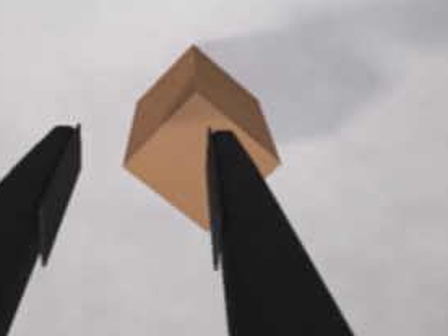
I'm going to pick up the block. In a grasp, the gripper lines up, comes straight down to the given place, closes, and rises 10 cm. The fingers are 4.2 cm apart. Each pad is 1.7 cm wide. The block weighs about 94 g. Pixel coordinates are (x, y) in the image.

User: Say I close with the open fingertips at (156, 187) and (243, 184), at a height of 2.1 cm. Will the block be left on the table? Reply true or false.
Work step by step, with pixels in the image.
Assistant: Way in: clear.
The fingers overlap it by 3.3 cm from their tips.
They meet a corner or a slope.
That's too steep for friction to hold.
Answer: true
